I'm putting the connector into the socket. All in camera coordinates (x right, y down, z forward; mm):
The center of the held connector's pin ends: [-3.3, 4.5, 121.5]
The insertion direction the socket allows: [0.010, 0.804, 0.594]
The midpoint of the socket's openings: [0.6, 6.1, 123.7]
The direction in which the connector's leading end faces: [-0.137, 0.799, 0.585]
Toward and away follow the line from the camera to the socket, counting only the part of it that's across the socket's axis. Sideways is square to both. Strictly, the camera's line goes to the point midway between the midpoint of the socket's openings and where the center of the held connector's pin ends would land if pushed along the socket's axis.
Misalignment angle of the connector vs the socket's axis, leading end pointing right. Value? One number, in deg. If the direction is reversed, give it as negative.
-8
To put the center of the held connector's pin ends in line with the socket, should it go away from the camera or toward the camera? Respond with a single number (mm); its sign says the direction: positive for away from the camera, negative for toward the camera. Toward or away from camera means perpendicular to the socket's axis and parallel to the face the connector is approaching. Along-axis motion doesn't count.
0.7
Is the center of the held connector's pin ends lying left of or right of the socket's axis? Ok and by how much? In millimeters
left, 3.9 mm
